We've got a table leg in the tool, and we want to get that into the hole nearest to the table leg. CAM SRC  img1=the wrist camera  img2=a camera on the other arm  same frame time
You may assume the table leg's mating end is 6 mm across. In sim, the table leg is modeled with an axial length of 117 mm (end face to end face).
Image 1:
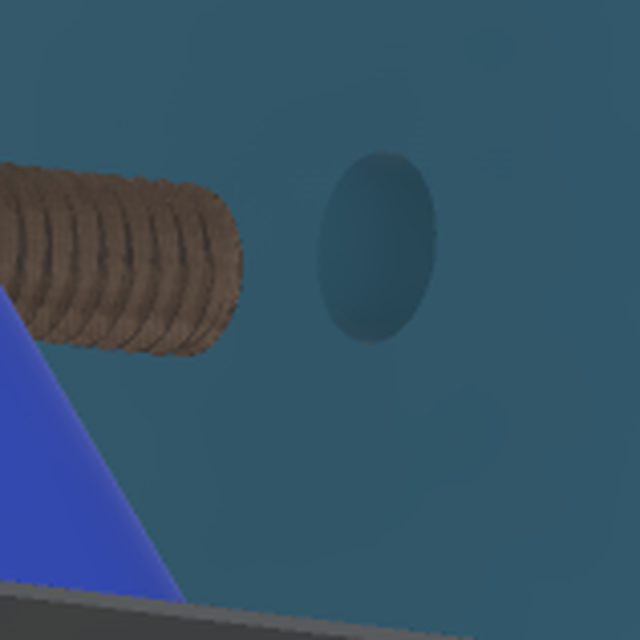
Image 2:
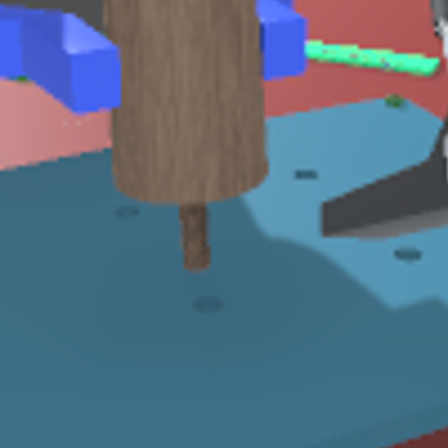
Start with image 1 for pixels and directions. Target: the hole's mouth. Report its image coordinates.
[374, 246]
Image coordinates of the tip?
[193, 271]
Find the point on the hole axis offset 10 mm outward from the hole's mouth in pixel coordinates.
[110, 210]
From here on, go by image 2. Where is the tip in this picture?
[197, 265]
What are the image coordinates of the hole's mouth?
[207, 304]
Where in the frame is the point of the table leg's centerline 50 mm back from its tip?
[182, 37]
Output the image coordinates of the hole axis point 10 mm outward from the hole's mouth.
[206, 263]
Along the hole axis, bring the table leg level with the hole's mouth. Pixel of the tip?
[198, 298]
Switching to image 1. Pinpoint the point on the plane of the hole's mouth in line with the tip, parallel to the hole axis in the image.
[415, 301]
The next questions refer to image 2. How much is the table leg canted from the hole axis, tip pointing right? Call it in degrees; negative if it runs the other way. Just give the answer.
2
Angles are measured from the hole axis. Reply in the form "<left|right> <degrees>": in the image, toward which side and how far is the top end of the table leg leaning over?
left 2
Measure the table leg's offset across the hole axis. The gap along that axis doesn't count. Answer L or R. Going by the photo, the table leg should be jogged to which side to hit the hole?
R
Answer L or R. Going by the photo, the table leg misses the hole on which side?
L
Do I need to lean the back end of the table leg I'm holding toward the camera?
Yes.
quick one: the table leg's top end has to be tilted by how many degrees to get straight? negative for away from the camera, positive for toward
+2°
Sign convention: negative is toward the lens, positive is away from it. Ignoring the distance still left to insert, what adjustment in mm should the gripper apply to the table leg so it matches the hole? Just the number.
-2
